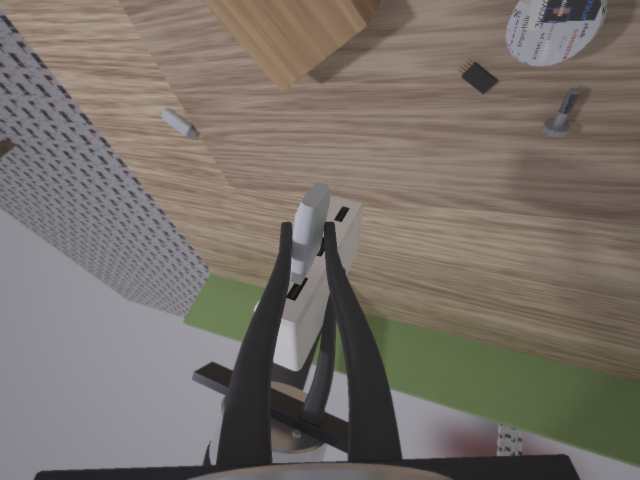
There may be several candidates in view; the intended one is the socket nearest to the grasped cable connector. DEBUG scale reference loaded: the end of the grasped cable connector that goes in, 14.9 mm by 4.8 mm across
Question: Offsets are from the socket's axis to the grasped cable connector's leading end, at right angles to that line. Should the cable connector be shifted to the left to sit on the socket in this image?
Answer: Yes

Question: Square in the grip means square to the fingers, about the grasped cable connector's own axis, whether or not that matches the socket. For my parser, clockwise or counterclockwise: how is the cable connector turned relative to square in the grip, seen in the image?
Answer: clockwise

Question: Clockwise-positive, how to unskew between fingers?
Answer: -24°

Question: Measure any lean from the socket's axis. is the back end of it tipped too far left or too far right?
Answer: right

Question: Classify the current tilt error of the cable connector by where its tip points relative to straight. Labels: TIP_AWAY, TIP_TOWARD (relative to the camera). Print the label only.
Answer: TIP_AWAY

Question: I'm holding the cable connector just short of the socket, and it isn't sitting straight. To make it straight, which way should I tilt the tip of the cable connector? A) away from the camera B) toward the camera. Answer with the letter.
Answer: B
